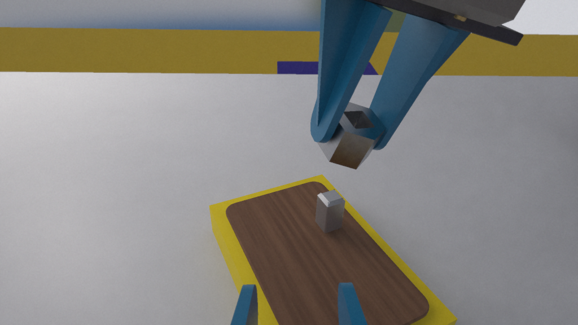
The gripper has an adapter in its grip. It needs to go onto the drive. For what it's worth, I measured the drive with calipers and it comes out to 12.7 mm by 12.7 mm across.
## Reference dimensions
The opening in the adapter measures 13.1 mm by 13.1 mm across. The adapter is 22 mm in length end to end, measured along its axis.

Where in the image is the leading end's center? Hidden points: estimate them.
[342, 149]
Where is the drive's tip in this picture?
[331, 195]
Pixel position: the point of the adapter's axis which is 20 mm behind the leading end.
[357, 122]
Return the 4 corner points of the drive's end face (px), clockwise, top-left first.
[319, 192], [334, 188], [343, 198], [328, 203]
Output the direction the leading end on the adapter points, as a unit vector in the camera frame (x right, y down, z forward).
[-0.28, 0.67, 0.68]
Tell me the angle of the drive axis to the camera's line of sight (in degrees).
51°
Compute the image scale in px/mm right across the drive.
1.7
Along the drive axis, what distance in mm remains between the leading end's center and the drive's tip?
31.4 mm
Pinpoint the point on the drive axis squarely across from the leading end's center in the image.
[336, 151]
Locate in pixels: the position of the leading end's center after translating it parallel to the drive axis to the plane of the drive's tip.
[336, 193]
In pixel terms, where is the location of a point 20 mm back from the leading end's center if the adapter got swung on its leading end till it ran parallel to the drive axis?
[346, 117]
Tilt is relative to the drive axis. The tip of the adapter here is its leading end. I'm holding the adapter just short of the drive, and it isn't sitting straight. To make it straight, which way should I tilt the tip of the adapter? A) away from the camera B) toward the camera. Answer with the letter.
B
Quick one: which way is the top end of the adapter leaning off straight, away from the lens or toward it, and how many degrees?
Toward the lens, 8°
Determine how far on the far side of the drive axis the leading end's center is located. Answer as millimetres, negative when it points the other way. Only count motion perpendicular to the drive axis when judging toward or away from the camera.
+2.6
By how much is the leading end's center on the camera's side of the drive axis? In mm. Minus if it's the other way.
-2.6
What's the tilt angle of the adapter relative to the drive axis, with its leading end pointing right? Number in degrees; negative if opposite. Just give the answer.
-17
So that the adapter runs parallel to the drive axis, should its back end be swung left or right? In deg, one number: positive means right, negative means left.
-17
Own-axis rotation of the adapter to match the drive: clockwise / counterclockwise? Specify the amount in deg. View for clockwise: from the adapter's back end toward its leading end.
0°
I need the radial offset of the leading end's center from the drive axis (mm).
3.9 mm
